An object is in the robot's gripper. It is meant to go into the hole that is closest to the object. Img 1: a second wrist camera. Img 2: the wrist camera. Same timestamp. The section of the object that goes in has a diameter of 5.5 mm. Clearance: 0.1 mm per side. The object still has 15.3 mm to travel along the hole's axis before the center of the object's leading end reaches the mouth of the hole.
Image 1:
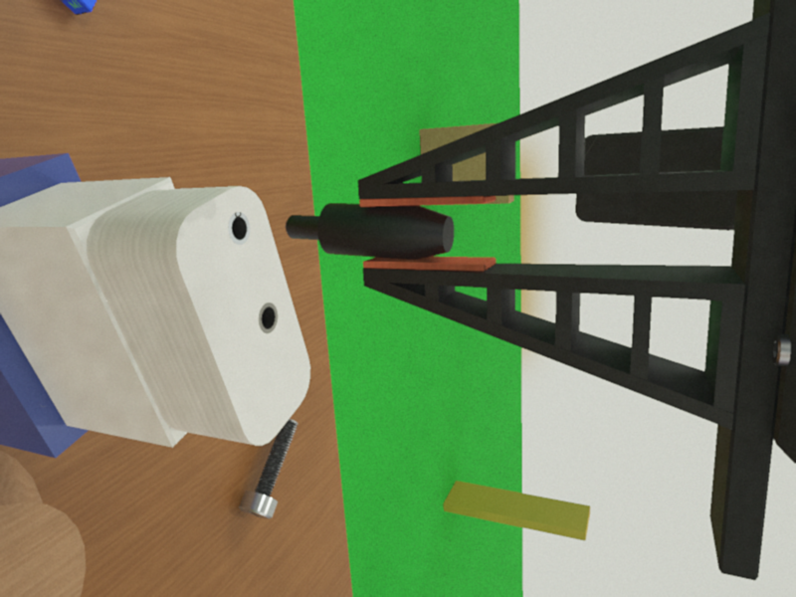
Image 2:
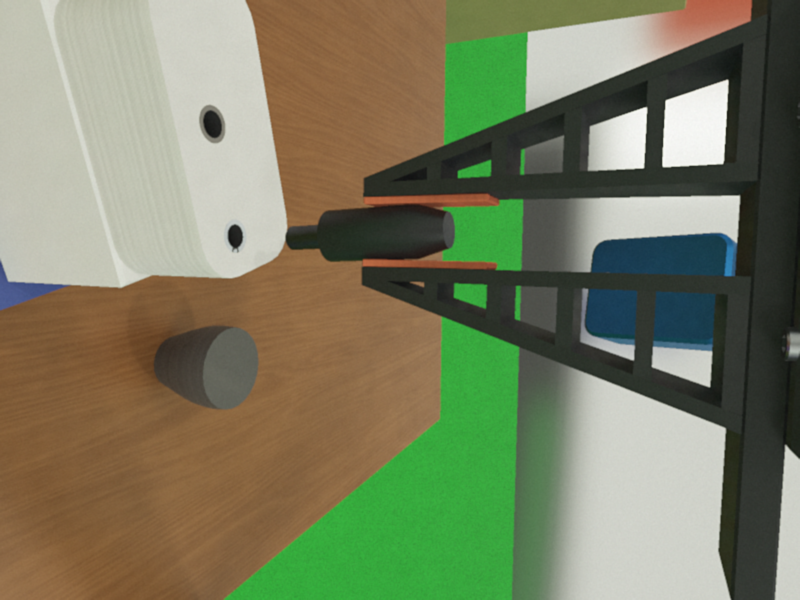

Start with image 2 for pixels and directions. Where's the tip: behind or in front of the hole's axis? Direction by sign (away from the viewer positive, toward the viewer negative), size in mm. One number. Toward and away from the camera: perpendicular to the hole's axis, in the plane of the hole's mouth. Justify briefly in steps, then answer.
Image 2: tip at [289, 238], hole at [235, 236]
Image 1: tip at [290, 226], hole at [239, 228]
Let g be the gap along the axis, d the offset away from image 2's camera, and s the offset downward in image 2
s ≈ 0.5 mm
In image 2 it looks 12.1 mm out along the axis: 0.76 g + 0.65 d = 12.1
In image 1 it looks 11.4 mm out along the axis: 0.77 g - 0.63 d - 0.1 s = 11.4
Solving: g = 15.4 mm, d = 0.6 mm
So: 0.6
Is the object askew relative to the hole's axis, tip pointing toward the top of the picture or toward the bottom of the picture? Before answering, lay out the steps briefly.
Tip at [289, 238]
30 mm back along its center line: [409, 232]
If it were straight, that would be at [409, 238]
The difference has a component of 6.7 px toward the top of the picture
At about 4.8 px/mm, that's 6.7 / 4.8 = 1.4 mm
Its back end leans asin(1.4 / 30) = 3° that way, so its tip points toward the bottom of the picture
So: Down
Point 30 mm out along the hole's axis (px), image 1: [346, 227]
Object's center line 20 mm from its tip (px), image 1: [366, 230]
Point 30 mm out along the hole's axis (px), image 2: [343, 236]
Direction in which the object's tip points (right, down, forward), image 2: [-0.91, 0.00, 0.41]
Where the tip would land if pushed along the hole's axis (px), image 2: [237, 238]
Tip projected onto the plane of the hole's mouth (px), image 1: [237, 226]
